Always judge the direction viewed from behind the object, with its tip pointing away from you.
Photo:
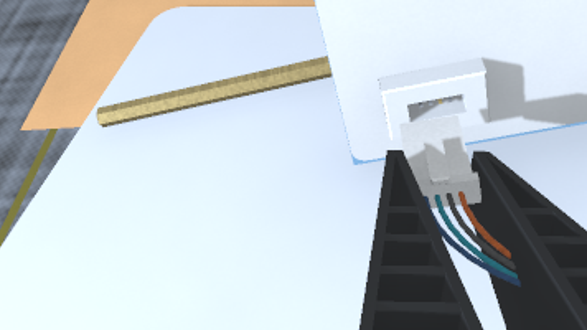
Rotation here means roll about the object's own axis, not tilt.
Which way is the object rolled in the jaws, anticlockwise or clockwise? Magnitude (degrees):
Anticlockwise, 15.0°

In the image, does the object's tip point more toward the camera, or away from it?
Away
